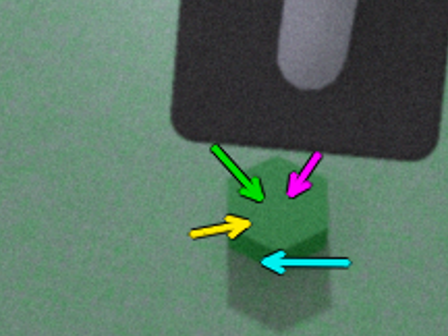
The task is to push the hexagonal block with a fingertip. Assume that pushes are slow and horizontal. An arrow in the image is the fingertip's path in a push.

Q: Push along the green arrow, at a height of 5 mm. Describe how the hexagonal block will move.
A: It slides along with almost no turn.
